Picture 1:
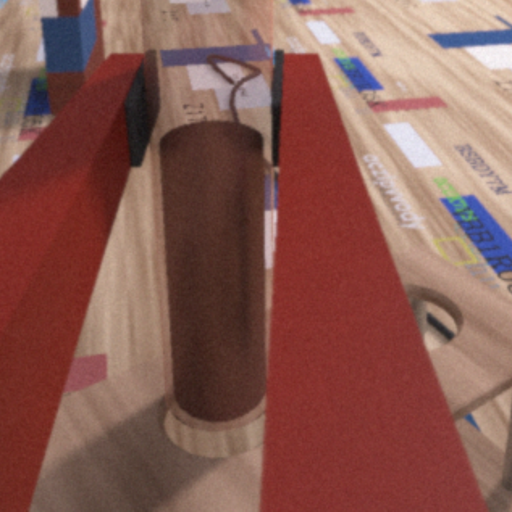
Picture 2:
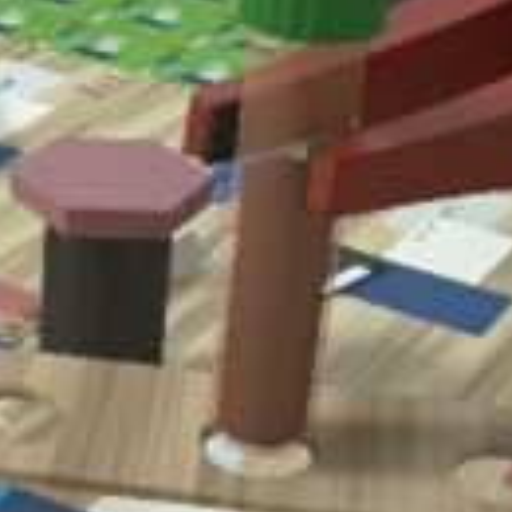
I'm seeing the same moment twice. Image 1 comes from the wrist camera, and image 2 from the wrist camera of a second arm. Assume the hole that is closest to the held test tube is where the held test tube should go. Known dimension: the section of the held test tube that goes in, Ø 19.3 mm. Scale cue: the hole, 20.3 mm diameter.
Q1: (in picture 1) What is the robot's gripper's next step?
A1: It's lined up and straight, so push it straight in.
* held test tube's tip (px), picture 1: [220, 394]
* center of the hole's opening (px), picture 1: [220, 408]
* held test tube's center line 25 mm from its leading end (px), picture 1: [216, 276]
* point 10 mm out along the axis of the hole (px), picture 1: [219, 363]
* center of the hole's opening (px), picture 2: [258, 443]
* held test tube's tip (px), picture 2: [259, 430]
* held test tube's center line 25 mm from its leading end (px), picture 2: [274, 308]
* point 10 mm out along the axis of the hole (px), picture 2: [264, 395]
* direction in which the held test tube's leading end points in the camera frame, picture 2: [-0.05, 0.84, 0.53]
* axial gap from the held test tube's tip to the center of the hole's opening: 2.8 mm
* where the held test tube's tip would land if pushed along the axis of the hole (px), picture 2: [257, 443]
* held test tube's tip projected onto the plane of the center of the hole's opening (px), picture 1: [220, 407]
